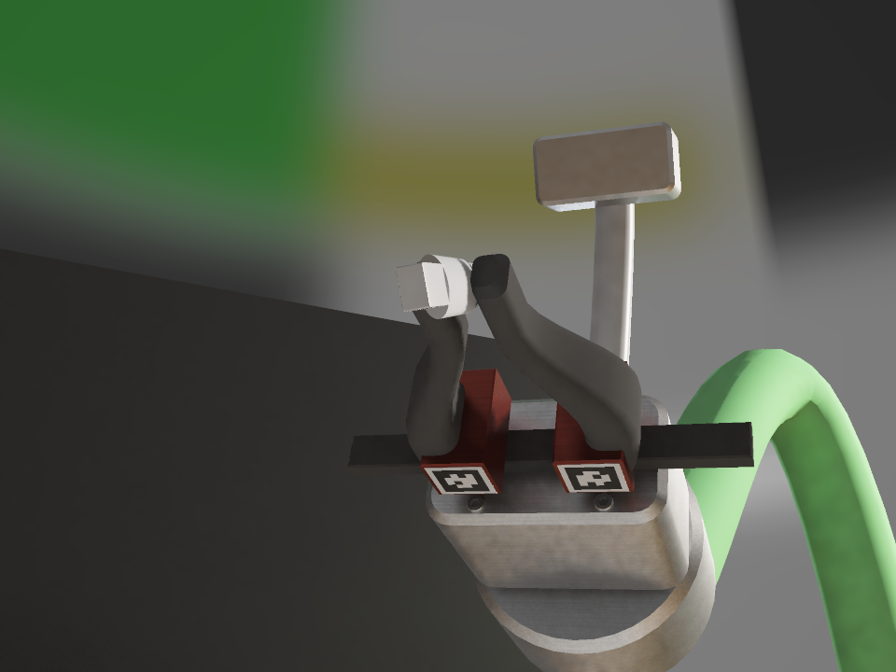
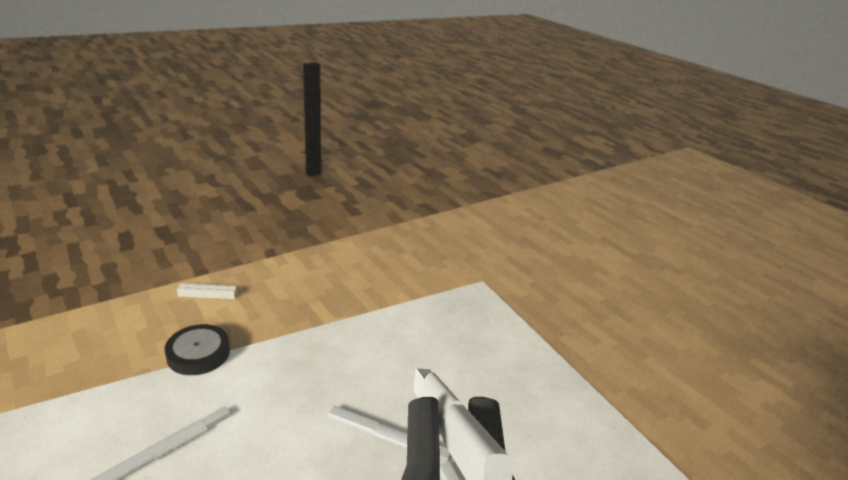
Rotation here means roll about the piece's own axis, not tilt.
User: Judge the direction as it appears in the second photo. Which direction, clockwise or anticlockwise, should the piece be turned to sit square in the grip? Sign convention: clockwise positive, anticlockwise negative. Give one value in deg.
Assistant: -6
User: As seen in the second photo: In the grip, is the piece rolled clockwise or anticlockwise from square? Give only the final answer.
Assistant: clockwise
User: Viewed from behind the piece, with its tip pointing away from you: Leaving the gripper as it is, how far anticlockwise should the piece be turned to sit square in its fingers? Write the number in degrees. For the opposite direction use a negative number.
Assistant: 6
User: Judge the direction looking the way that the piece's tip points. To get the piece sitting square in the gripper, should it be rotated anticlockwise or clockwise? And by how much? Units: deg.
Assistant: 6° anticlockwise
